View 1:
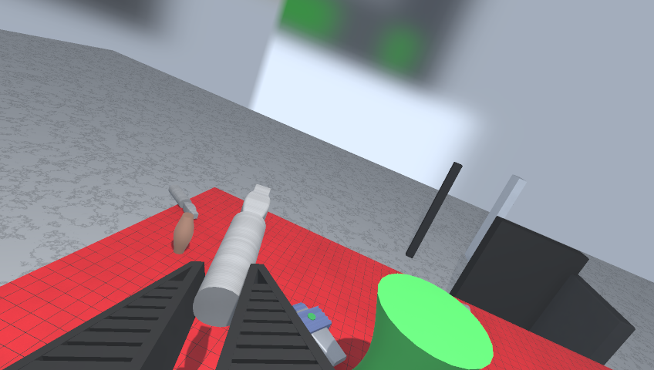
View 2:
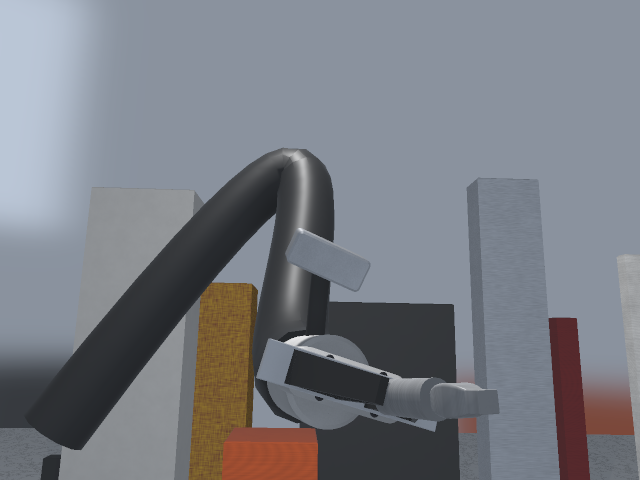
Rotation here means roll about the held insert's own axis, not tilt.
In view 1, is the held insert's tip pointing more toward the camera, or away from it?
away
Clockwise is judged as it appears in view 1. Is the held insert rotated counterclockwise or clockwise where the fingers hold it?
clockwise
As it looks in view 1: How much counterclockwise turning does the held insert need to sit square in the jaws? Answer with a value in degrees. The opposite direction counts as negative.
+16
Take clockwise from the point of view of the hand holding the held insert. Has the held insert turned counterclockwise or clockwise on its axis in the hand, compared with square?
clockwise
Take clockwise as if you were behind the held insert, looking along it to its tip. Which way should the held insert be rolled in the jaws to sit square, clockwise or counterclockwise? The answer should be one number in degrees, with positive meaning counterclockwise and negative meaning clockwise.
+16
